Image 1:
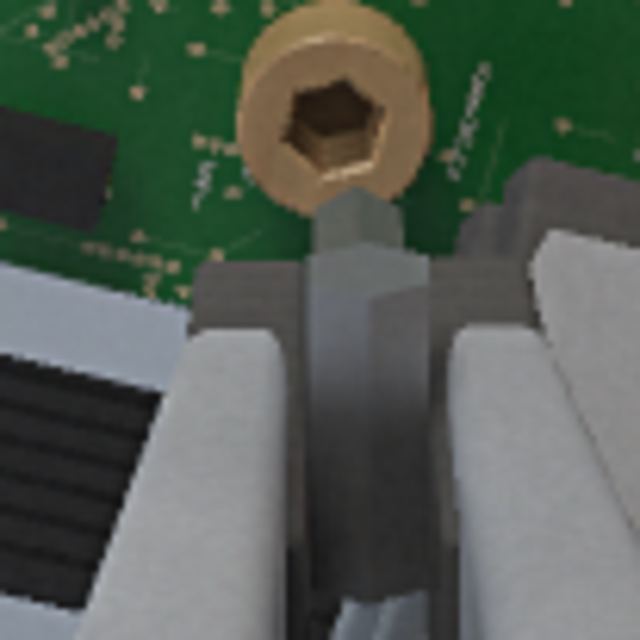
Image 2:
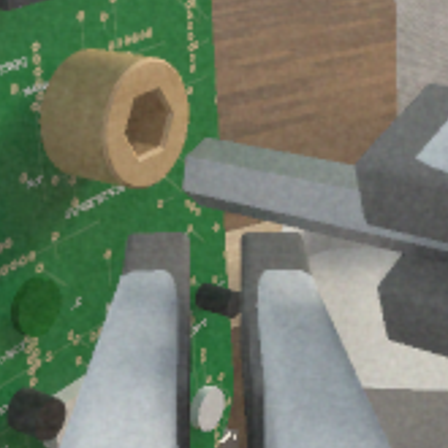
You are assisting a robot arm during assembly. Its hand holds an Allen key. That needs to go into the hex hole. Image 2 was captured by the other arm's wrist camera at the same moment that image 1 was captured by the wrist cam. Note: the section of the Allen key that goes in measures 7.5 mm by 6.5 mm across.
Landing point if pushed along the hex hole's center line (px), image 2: (129, 155)
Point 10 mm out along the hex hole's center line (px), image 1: (335, 175)

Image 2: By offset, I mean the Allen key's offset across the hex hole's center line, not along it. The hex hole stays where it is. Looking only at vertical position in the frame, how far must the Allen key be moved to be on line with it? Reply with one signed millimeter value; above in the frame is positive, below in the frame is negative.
+4.0 mm

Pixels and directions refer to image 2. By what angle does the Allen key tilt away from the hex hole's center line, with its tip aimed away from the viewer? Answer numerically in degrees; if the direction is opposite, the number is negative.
0

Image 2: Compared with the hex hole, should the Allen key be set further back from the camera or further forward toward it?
Further back

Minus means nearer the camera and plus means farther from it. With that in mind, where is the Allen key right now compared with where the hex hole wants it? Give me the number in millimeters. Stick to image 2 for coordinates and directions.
-2.4 mm
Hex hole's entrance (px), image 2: (149, 124)
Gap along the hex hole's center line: 9.9 mm

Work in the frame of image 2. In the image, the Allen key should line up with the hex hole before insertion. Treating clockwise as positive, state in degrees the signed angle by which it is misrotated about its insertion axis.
-15°
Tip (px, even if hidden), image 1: (356, 229)
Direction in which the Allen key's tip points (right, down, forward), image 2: [-0.80, -0.11, 0.60]
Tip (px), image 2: (199, 170)
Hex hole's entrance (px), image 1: (334, 130)
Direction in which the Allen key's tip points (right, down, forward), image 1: [-0.01, -0.25, 0.97]
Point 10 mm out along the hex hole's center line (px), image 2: (219, 137)
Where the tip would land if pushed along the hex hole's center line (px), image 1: (354, 182)
